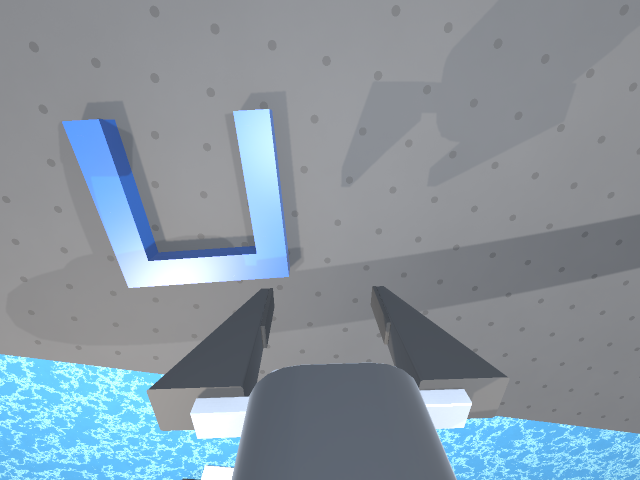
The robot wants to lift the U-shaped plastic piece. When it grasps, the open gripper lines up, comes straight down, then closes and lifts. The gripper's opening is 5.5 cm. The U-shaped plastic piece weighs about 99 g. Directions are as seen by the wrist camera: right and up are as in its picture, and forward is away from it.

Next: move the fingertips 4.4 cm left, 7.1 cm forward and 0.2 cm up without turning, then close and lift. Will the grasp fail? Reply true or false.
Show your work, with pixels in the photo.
Open fingertips: [235, 276] and [302, 274]
Their height above the table: 0.7 cm
Way in: a finger hits the U-shaped plastic piece at [232, 280].
Answer: true
